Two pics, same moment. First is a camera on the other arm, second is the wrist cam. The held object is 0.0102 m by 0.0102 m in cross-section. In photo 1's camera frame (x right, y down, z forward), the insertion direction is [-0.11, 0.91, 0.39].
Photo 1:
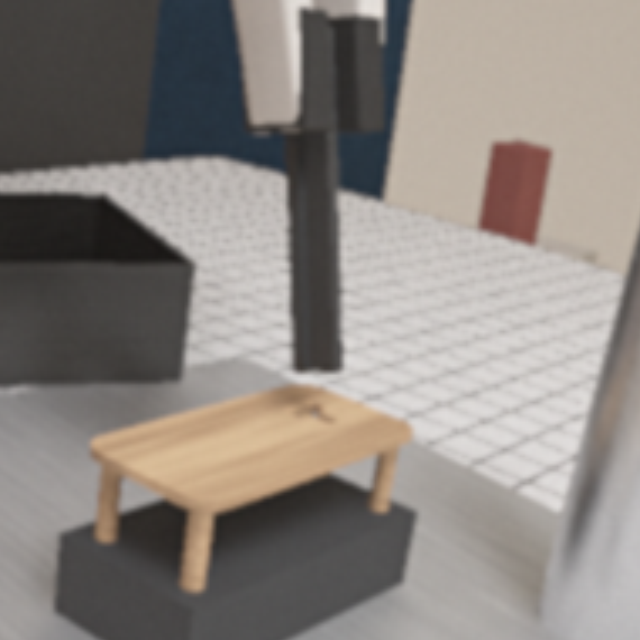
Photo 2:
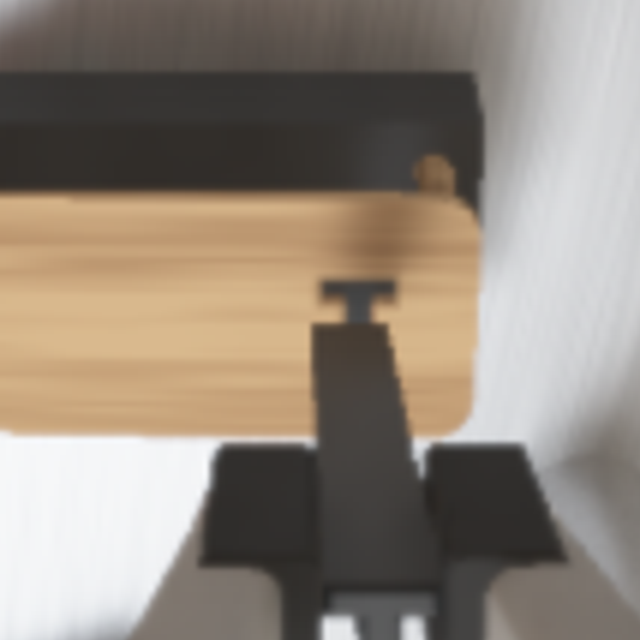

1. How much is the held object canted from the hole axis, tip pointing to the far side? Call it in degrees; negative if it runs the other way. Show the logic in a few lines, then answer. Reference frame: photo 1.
If it were straight, the held object would be seen about 72° from end-on
It's seen about 81° from end-on
Its back end leans 81 - 72 = 9° to the far side, so its tip points to the near side
Answer: -9
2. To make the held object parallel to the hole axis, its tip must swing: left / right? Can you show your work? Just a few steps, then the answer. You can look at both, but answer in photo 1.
Tip at (321, 372)
50 mm back along its center line: (315, 163)
If it were straight, that would be at (352, 168)
The difference has a component of 37.4 px left
At about 4.31 px/mm, that's 37.4 / 4.31 = 8.7 mm
Its back end leans asin(8.7 / 50) = 10° that way, so its tip points right
Answer: left
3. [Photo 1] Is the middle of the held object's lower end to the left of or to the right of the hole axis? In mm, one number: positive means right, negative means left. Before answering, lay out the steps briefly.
Tip at (321, 372), hole at (317, 413)
Gap along the axis ≈ 11.2 mm
Pushed straight in, it lands at (315, 415)
Its miss has a component of 2.0 px left
Scale that way ≈ 4.1 px/mm
Offset = 2.0 / 4.1 = 0.5 mm
Answer: -0.5
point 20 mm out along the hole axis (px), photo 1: (329, 336)
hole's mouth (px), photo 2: (358, 315)
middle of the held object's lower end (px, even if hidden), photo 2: (348, 358)
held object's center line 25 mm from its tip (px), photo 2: (356, 421)
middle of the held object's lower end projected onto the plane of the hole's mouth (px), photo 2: (348, 317)
